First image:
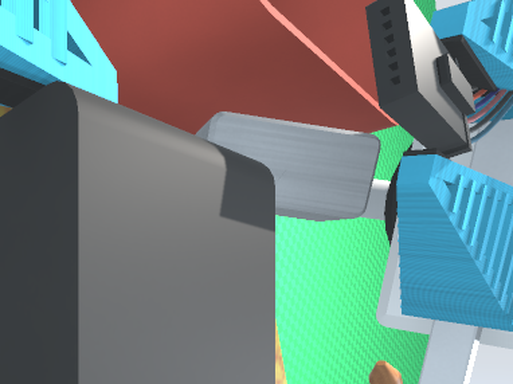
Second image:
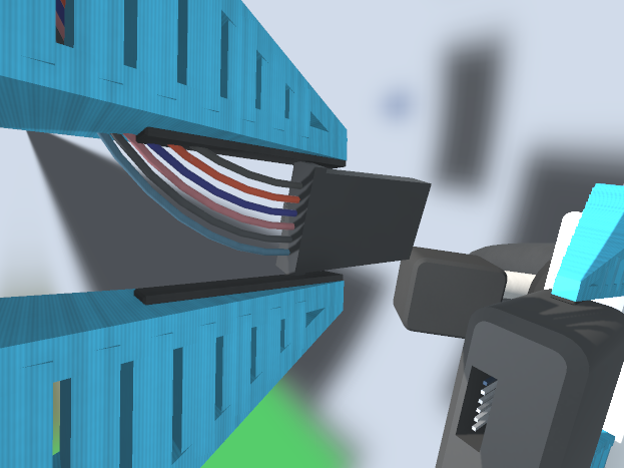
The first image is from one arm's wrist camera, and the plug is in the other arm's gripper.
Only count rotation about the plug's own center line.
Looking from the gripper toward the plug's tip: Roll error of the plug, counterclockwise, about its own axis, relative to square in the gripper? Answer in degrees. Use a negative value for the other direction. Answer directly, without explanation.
-18.2
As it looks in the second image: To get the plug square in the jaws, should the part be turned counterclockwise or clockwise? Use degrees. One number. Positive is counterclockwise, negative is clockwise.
18.2
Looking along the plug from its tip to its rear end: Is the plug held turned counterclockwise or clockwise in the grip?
counterclockwise
